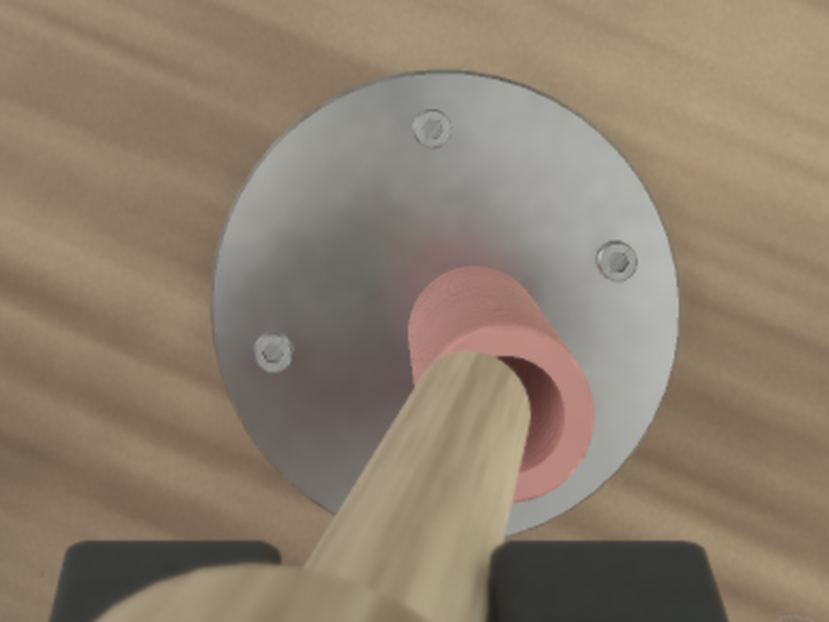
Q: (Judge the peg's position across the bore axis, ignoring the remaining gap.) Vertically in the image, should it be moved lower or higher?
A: Lower
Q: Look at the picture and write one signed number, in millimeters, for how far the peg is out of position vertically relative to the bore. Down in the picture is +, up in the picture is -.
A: -6.6 mm
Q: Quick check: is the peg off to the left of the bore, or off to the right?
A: It's off to the left.
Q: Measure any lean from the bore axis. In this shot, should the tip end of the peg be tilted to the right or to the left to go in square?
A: It should be tilted to the left.
